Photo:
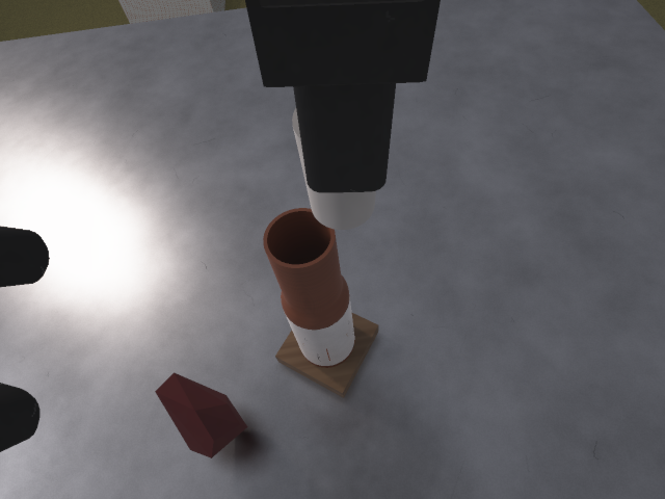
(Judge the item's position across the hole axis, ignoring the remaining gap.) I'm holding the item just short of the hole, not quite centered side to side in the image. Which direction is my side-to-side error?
Rightward.
